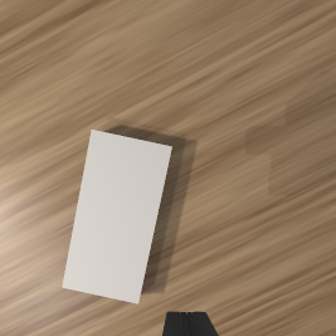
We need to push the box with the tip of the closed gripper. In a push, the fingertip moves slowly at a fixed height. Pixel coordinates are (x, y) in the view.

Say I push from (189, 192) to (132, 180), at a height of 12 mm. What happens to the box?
It slides, and turns counterclockwise by about 25° (seen from above).
